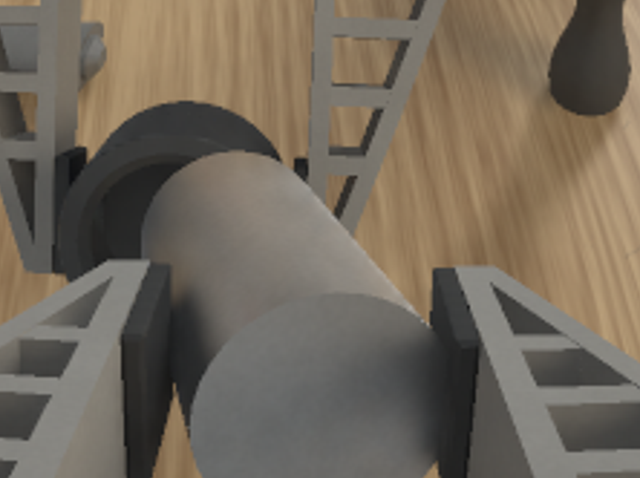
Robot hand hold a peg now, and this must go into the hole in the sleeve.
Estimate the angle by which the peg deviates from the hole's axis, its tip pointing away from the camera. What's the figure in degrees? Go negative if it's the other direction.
4.1
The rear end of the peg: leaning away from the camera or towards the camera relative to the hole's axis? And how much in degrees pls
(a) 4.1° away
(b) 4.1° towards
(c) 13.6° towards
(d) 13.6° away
b
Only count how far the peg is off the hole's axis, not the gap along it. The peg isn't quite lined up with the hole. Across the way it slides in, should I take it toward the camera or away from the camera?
away
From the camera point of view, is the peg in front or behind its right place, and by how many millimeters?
In front, 8.2 mm
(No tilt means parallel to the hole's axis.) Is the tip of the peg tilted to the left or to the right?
The tip is tilted to the left.
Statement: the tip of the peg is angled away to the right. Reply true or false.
false
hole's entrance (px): (171, 247)
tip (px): (233, 240)
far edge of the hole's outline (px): (150, 321)
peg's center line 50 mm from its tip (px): (318, 404)
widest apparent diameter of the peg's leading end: 184 px
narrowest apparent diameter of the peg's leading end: 170 px
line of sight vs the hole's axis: 20.9°
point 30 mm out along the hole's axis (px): (142, 325)
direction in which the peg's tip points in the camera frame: [-0.15, -0.19, 0.97]
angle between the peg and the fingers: 13.5°
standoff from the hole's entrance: 12.3 mm
